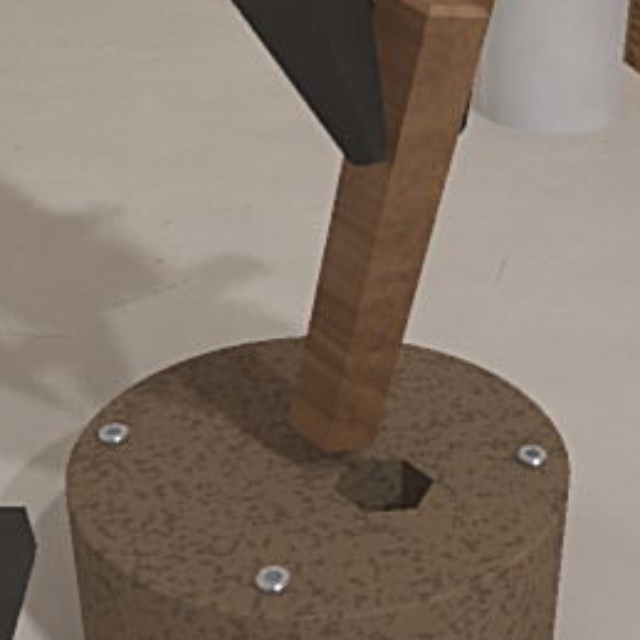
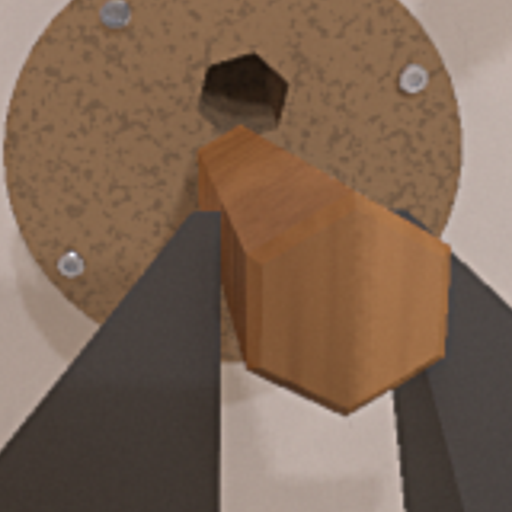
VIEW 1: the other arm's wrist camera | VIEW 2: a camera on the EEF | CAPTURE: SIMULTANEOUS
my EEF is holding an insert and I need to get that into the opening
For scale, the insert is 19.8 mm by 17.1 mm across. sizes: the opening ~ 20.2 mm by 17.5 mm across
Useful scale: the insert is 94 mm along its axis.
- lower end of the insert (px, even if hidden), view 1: (335, 421)
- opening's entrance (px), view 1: (383, 484)
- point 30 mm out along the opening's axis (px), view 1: (386, 350)
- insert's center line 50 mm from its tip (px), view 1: (384, 219)
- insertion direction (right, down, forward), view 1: [-0.04, 0.89, 0.46]
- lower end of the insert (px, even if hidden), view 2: (239, 173)
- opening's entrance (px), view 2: (243, 97)
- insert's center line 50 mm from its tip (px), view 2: (275, 217)
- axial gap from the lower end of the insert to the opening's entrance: 8.7 mm
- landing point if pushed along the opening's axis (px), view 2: (238, 157)
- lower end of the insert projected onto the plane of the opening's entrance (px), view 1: (336, 458)

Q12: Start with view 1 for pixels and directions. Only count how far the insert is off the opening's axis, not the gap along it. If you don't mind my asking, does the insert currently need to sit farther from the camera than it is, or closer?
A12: closer

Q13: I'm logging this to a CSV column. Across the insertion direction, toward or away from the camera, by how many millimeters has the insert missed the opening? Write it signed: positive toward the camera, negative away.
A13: -9.1

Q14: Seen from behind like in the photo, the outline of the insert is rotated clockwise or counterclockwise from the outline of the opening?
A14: counterclockwise

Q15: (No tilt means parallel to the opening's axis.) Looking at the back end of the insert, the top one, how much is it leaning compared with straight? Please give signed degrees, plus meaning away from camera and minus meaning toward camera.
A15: -13°

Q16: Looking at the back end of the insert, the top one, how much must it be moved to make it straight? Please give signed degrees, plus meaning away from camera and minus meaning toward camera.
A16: +13°

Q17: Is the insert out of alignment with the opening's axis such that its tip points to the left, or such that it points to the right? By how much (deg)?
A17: left, 10 degrees

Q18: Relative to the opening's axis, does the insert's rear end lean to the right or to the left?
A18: right

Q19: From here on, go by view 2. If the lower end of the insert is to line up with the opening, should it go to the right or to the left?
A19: right

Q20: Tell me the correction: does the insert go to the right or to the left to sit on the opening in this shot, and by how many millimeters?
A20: To the right, 2.5 millimeters

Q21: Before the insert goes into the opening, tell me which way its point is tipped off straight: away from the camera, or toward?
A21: Away

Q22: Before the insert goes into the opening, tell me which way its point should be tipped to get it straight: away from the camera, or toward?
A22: Toward
